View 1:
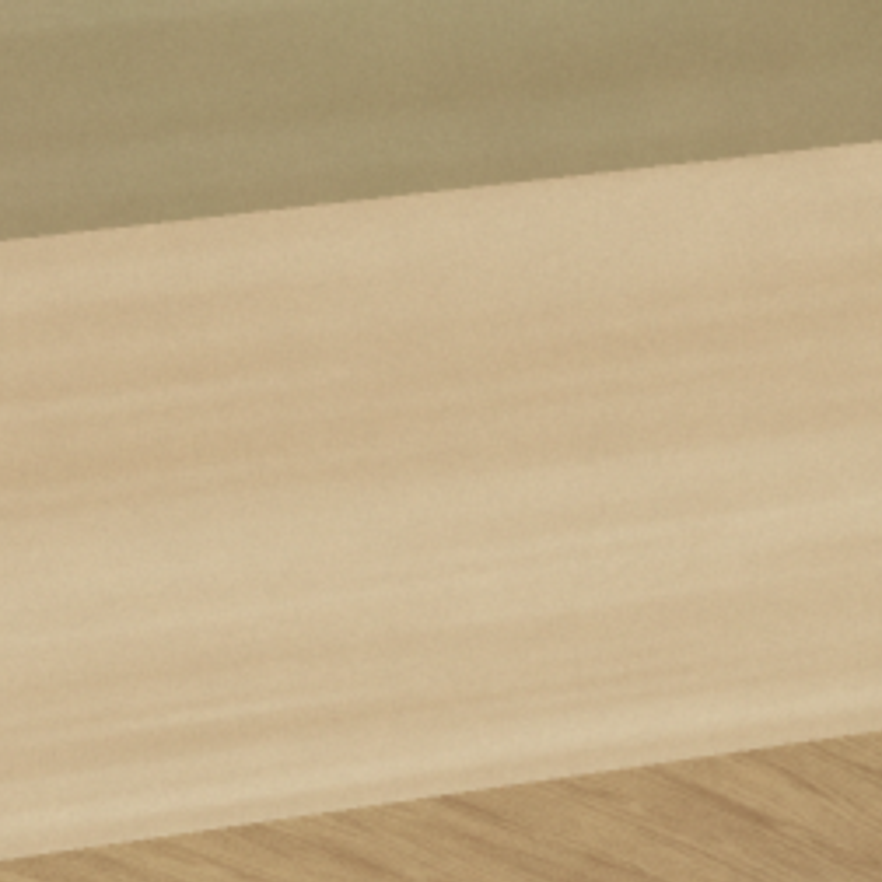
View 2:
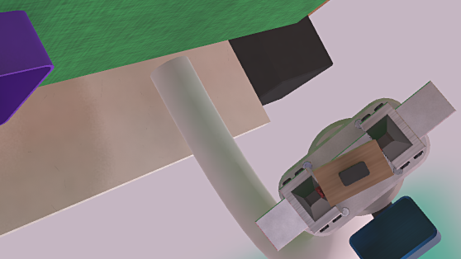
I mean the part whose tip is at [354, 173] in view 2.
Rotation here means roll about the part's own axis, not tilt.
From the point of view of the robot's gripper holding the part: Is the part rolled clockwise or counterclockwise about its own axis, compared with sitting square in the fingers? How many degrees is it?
Counterclockwise, 12°
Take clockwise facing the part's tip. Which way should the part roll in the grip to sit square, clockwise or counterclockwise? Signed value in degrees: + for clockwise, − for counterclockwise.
-12
